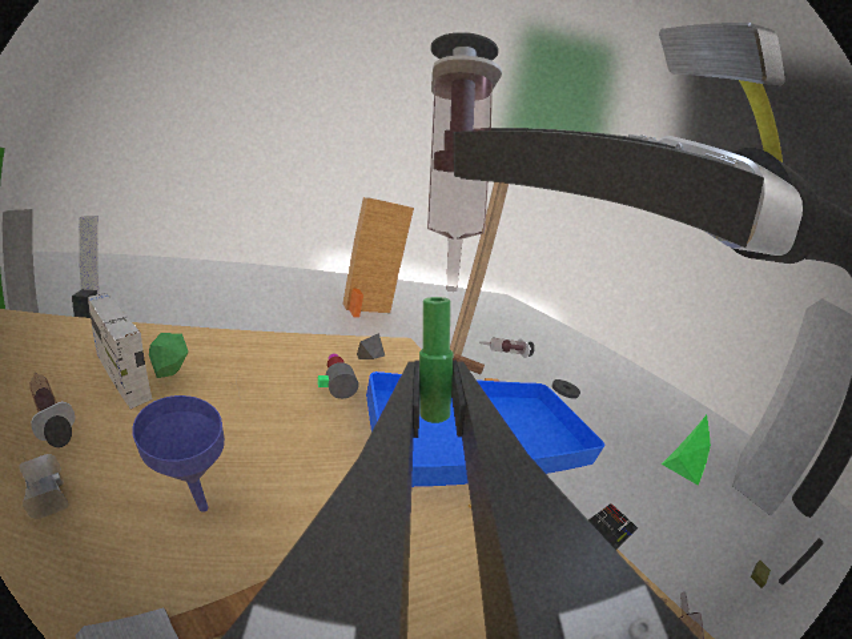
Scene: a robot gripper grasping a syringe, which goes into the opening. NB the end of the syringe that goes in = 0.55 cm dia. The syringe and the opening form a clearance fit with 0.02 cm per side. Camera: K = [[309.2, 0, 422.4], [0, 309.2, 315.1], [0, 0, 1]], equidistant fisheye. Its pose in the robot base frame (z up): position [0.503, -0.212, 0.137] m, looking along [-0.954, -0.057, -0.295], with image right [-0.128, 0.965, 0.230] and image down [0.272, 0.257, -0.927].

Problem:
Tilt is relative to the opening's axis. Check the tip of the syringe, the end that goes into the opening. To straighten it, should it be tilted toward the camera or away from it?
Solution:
Toward the camera
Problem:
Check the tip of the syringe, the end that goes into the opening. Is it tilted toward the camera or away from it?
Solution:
Away from it
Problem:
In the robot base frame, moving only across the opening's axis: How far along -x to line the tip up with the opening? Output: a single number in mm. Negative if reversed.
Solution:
-1.6
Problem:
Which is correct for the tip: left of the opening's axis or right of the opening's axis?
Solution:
right
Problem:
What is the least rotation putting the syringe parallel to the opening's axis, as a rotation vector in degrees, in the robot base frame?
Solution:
[3, -4, -1]
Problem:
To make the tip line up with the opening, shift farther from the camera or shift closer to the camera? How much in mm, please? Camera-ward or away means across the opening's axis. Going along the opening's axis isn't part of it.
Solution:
Unclear from this view: probably between 3.0 mm closer and 7.0 mm farther. I'd look again from closer, or from another side.
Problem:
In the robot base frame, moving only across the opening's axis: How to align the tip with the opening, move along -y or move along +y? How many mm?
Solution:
-y, 5.5 mm
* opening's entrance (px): (436, 299)
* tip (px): (451, 290)
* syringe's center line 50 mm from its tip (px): (460, 161)
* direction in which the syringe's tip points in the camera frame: [-0.05, 0.94, 0.35]
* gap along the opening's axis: 3.6 mm
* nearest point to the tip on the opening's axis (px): (437, 290)
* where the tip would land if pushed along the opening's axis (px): (451, 299)
